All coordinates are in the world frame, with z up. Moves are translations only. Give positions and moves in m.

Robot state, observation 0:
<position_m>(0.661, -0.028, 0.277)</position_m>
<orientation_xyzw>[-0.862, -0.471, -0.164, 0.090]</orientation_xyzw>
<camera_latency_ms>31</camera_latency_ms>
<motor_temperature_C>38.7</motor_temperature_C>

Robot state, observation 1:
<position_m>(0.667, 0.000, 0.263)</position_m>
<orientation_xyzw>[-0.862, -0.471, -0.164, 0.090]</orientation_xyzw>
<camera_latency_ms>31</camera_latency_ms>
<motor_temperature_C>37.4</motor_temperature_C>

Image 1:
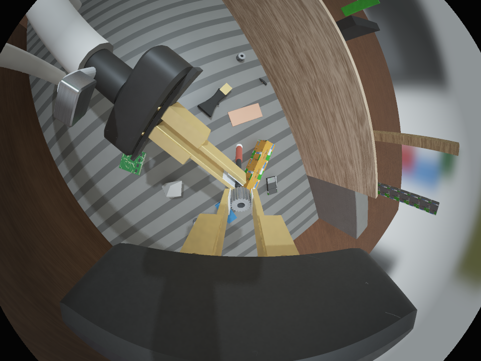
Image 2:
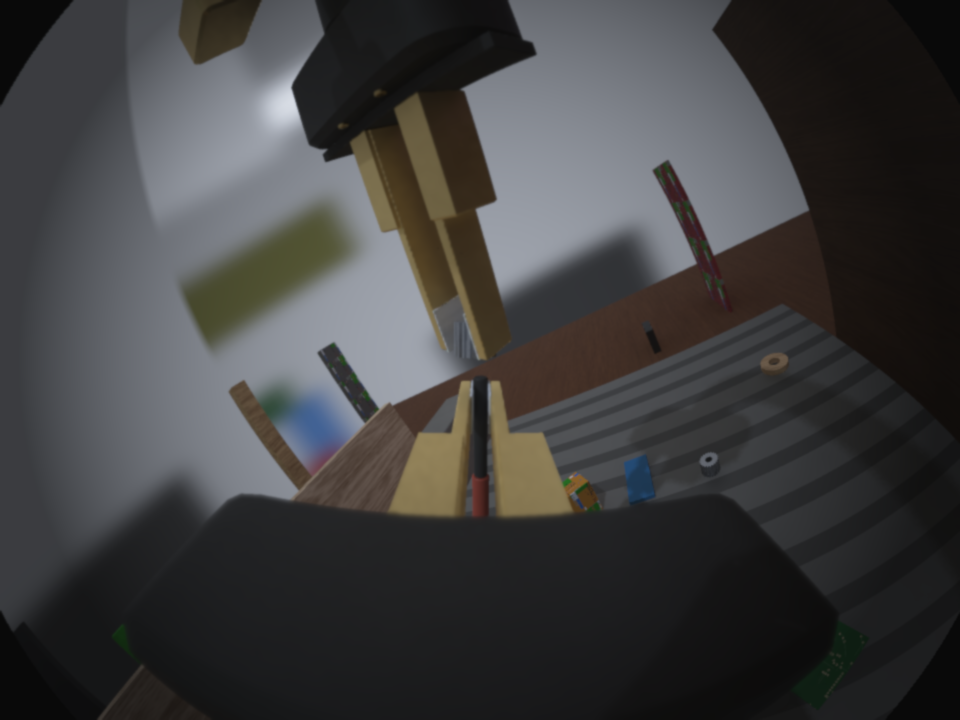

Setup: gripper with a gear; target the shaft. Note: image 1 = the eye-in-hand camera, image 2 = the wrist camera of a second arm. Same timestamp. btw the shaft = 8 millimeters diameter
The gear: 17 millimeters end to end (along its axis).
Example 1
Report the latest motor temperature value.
37.4 C
